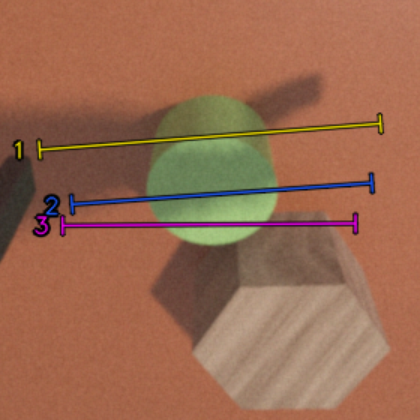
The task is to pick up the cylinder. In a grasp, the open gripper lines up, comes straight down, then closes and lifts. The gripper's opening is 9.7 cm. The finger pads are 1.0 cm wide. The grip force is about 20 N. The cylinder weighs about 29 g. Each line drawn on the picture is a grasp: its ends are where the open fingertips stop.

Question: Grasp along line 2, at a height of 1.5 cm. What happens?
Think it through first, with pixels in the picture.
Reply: Open fingertips: (72, 204) and (371, 183)
Way in: clear.
The fingers overlap it by 1.2 cm from their tips.
Width at the pads: 3.6 cm
Once gripped, the pads press on it about 20° from head-on.
Weight: about 29 g
Center of mass: (211, 168), 0.9 cm horizontally from the middle of where it's gripped
The pads can hold that.
Answer: It's held firmly, and lifts cleanly.
